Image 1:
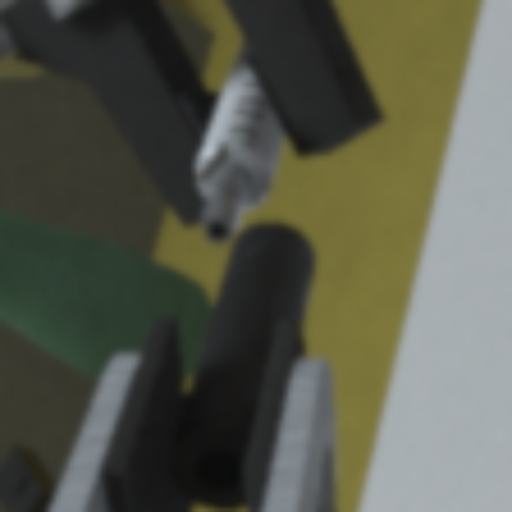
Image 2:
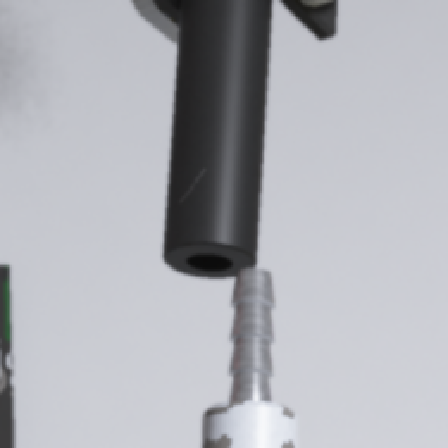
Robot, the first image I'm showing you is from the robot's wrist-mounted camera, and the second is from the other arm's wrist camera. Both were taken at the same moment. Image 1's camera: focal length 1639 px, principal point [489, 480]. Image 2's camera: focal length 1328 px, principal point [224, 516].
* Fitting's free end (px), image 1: [217, 230]
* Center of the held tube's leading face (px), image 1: [273, 258]
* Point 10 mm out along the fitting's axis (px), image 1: [205, 270]
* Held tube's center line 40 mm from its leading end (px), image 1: [223, 456]
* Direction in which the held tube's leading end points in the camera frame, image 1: [0.02, -0.60, 0.80]
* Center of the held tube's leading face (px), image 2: [209, 262]
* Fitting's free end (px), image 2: [253, 274]
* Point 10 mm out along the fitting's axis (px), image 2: [256, 182]
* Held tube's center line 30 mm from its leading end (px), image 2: [226, 8]
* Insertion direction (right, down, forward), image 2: [-0.03, 0.99, -0.16]
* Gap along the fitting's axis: 3.1 mm
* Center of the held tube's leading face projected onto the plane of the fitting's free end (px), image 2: [208, 290]
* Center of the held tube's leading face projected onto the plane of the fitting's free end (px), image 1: [276, 246]
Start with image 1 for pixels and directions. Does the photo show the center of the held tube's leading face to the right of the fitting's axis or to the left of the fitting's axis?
Right
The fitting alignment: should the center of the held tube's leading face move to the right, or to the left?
Left
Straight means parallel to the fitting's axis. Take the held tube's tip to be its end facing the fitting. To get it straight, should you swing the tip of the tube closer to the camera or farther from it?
farther
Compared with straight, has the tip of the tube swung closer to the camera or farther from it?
closer
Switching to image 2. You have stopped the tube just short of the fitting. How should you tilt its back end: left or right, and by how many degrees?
Left, 2°
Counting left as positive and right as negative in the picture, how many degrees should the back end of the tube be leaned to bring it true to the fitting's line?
2°
